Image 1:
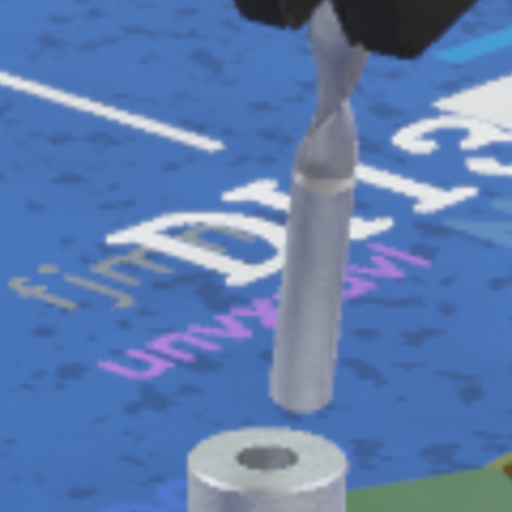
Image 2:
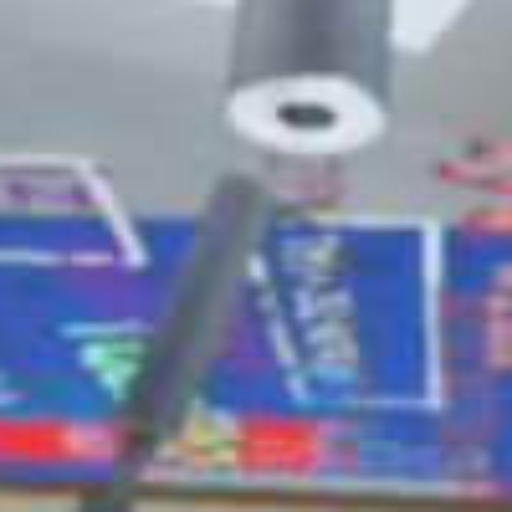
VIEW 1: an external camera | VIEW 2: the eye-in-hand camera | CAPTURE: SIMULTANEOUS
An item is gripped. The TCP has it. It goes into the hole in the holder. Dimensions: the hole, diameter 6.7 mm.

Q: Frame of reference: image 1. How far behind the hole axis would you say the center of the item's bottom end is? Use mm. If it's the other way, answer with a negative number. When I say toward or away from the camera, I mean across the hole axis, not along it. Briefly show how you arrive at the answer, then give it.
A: Image 1: leading end at (300, 396), hole at (267, 457)
Image 2: leading end at (248, 189), hole at (306, 116)
Let g be the gap along the axis, d the offset away from image 1's camera, and s the offset to the right in image 1
s ≈ 3.4 mm
In image 1 it looks 6.3 mm out along the axis: 0.92 g + 0.4 d = 6.3
In image 2 it looks -5.3 mm across the axis (right is positive): 0.76 d - 0.65 s = -5.3
Solving: g = 8.6 mm, d = -4.1 mm
So: -4.1
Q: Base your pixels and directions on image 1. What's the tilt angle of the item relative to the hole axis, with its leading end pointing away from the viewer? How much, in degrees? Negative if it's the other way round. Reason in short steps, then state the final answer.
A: If it were straight, the item would be seen about 67° from end-on
It's seen about 51° from end-on
Its back end leans 67 - 51 = 16° toward the viewer, so its leading end points away from the viewer
So: 16
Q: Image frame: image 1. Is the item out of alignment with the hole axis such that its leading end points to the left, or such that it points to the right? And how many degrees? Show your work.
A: Leading end at (300, 396)
30 mm back along its center line: (325, 159)
If it were straight, that would be at (303, 118)
The difference has a component of 22.1 px to the right
At about 10.13 px/mm, that's 22.1 / 10.13 = 2.2 mm
Its back end leans asin(2.2 / 30) = 4° that way, so its leading end points to the left
So: 4° left
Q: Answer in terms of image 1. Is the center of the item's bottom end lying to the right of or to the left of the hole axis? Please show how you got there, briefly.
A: Leading end at (300, 396), hole at (267, 457)
Gap along the axis ≈ 8.7 mm
Pushed straight in, it lands at (299, 474)
Its miss has a component of 32.4 px to the right
Scale that way ≈ 9.65 px/mm
Offset = 32.4 / 9.65 = 3.4 mm
So: Right
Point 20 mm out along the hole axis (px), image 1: (268, 278)
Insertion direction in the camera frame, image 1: [-0.01, 0.90, 0.44]
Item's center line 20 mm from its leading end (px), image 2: (175, 357)
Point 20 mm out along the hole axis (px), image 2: (292, 298)
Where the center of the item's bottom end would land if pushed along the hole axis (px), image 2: (255, 112)
